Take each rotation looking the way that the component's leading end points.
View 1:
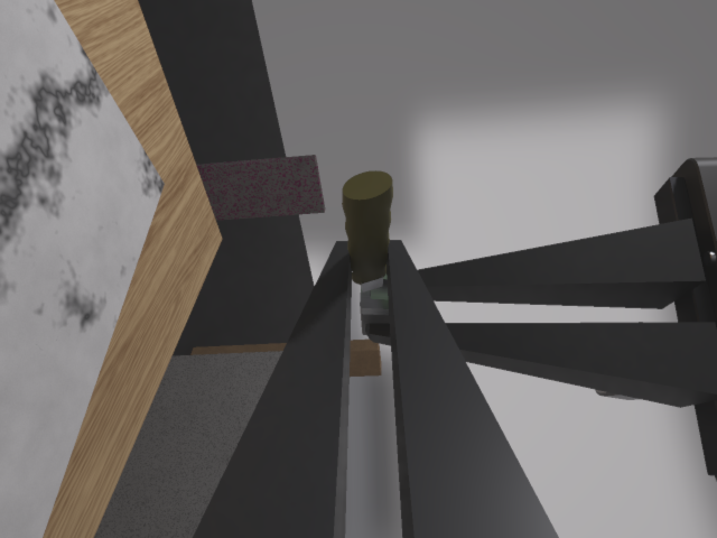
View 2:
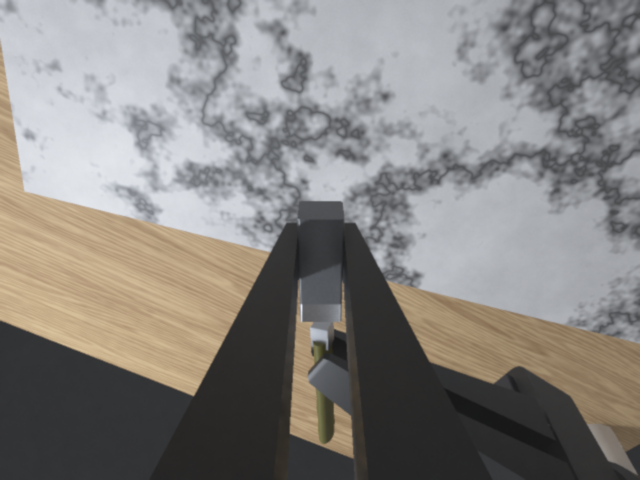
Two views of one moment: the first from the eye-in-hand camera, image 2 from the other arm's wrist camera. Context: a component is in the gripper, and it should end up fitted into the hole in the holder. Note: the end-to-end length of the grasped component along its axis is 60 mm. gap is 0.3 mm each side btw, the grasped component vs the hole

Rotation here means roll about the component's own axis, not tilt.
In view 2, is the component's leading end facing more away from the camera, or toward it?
toward

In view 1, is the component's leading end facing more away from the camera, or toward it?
away

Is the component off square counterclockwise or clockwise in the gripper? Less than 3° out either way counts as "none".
counterclockwise
